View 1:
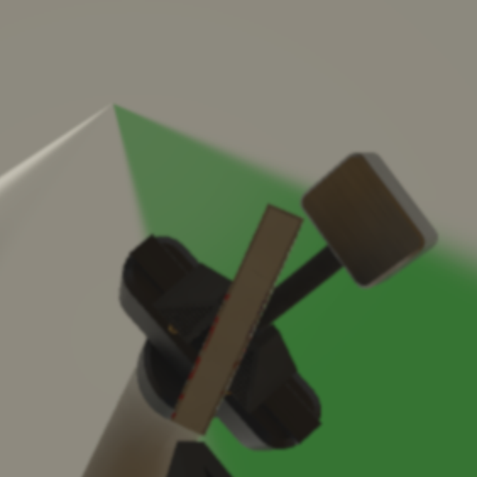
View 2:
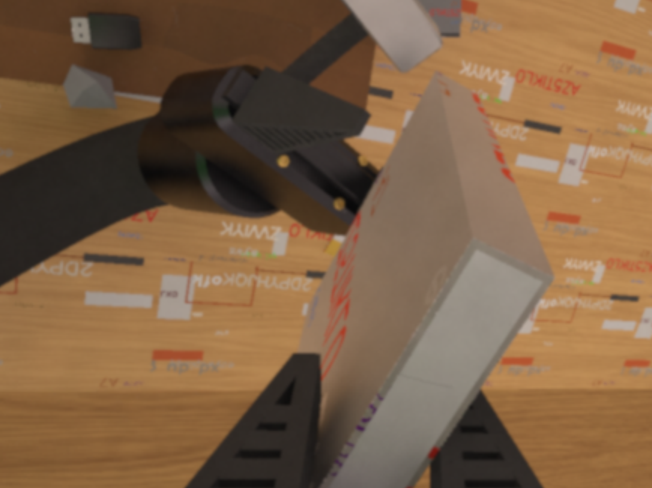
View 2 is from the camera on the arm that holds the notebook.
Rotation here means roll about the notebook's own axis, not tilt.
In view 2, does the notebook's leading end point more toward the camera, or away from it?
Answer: away
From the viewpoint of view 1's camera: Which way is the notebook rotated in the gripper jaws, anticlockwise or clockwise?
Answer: anticlockwise
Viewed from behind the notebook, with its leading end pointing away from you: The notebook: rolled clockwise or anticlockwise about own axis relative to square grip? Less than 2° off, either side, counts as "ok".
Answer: clockwise
